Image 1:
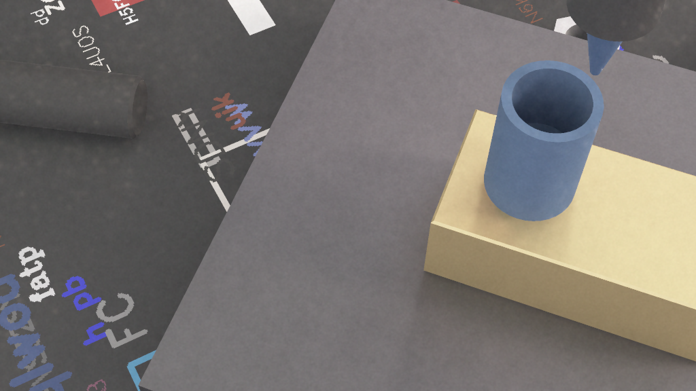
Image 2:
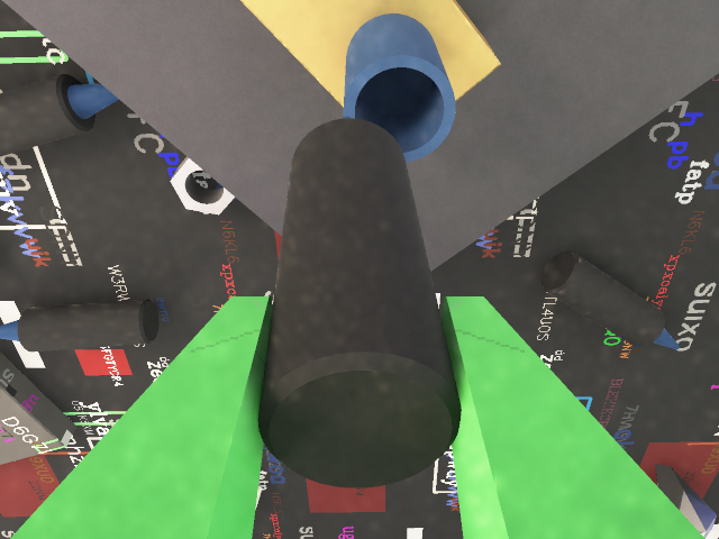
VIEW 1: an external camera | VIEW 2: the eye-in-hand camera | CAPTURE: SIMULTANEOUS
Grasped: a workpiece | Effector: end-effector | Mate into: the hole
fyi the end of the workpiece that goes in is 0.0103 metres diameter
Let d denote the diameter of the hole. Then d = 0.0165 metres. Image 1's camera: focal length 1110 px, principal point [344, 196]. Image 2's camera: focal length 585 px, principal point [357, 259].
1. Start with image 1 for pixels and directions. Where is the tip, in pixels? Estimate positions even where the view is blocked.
[595, 71]
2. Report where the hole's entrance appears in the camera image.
[552, 100]
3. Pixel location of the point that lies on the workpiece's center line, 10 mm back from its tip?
[604, 39]
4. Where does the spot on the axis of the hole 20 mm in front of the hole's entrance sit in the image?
[570, 35]
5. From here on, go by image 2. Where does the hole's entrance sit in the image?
[399, 112]
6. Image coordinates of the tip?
[346, 121]
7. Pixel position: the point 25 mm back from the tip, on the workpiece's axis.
[349, 188]
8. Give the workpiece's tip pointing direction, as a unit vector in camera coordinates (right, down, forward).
[-0.03, -0.58, 0.81]
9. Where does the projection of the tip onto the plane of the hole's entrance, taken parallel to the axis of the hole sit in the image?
[346, 114]
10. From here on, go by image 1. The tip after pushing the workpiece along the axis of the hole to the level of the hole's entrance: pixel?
[591, 82]
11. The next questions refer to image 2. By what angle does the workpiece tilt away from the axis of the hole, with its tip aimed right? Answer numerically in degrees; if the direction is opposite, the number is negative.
-2
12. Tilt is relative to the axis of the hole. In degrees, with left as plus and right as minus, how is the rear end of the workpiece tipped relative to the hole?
-2°
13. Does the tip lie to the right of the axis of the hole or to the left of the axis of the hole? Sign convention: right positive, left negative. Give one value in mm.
-9.7
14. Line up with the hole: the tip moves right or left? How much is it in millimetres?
9.7 mm right
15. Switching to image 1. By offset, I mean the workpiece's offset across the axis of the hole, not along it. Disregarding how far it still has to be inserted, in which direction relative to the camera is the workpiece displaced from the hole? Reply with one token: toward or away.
away
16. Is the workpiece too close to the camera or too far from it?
Too far
